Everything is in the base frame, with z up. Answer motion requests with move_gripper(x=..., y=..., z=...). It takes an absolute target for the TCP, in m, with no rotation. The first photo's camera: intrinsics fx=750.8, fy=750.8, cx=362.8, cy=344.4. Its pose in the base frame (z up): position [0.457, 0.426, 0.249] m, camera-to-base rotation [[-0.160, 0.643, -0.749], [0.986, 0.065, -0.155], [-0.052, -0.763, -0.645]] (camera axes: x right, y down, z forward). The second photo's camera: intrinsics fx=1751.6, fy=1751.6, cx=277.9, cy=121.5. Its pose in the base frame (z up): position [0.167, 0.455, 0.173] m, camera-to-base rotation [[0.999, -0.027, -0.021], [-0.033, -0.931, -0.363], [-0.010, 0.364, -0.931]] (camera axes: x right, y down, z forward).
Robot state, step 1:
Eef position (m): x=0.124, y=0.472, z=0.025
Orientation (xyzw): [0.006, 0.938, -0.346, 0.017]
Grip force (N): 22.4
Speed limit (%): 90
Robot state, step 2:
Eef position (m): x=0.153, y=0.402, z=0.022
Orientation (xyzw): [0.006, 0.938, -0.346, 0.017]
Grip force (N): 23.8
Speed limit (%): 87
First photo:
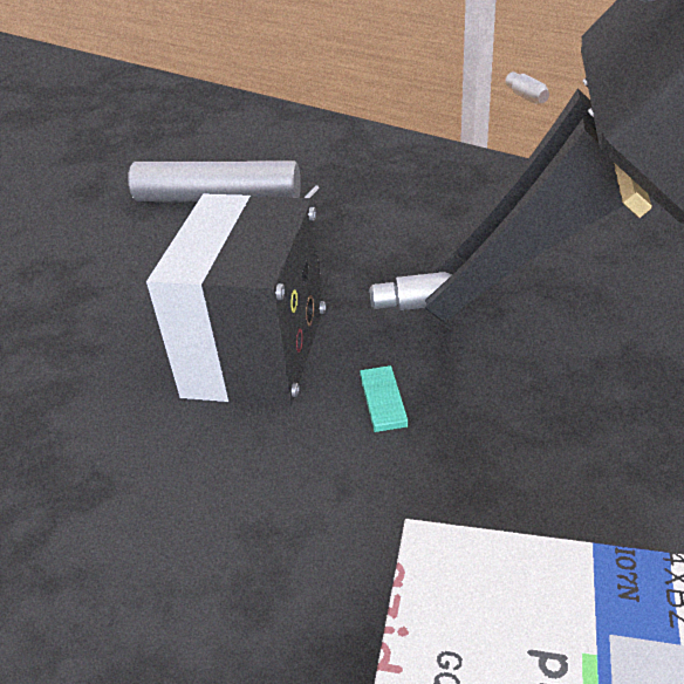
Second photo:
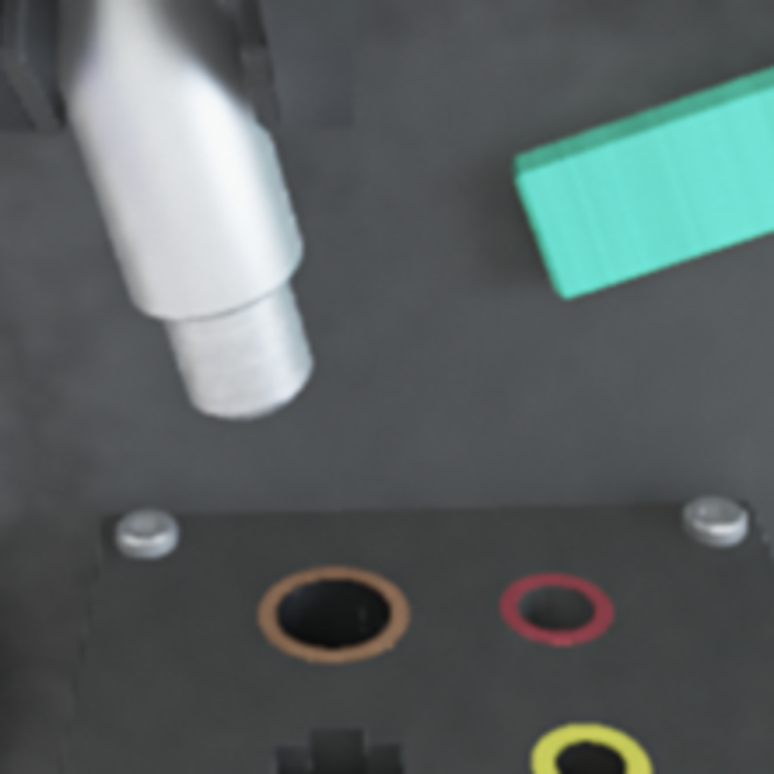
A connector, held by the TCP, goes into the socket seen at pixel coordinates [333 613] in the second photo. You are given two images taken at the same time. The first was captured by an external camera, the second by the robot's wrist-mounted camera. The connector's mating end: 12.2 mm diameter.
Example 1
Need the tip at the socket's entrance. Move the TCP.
move_gripper(x=0.160, y=0.372, z=0.017)

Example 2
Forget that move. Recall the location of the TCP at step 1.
x=0.124, y=0.472, z=0.025
